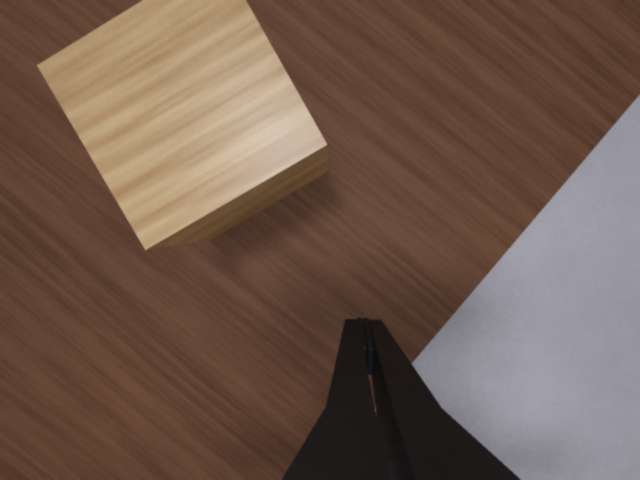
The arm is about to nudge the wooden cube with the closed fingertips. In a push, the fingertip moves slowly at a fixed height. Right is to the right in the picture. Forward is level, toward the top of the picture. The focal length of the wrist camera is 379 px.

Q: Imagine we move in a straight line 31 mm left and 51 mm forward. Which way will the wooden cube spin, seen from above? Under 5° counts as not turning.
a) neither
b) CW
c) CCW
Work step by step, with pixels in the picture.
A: The push goes from (362, 329) to (254, 153).
In the picture, it goes mostly up.
The center of mass is at (213, 130). Projected to the push's height, it's at (220, 135).
The push's line passes right of the center of mass.
Pushing up, right of the center of mass, turns it counterclockwise.
Answer: c

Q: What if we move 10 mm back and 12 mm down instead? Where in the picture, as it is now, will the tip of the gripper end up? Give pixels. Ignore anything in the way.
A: (359, 350)

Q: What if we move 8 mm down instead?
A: (360, 322)

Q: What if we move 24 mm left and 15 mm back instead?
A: (278, 378)
